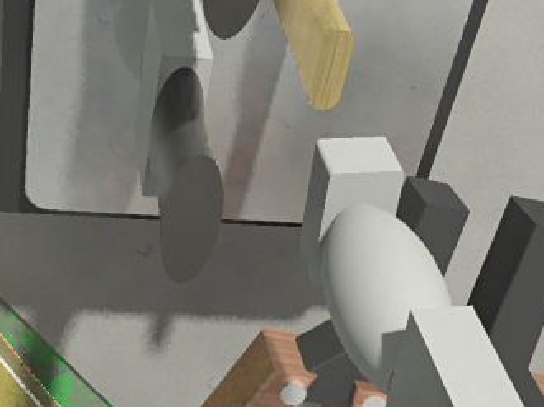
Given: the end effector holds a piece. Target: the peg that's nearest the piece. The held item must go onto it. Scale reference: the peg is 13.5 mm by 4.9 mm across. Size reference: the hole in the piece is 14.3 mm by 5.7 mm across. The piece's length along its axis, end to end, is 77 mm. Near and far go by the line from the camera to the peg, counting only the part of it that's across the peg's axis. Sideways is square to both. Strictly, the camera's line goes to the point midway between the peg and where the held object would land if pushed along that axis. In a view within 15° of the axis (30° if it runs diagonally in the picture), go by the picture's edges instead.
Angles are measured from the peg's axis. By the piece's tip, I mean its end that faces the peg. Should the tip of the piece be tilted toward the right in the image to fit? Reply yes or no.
yes
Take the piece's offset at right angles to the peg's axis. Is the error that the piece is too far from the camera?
Yes
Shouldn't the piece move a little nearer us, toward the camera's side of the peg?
Yes
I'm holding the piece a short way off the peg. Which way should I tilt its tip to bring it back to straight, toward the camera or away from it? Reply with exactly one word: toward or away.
away
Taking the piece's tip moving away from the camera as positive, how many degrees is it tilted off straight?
-2°
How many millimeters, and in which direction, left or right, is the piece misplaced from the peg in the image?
5 mm, left
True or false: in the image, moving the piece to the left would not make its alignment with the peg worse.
False
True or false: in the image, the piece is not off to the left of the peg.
False
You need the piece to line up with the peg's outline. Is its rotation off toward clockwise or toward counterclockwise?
It's off toward counterclockwise.
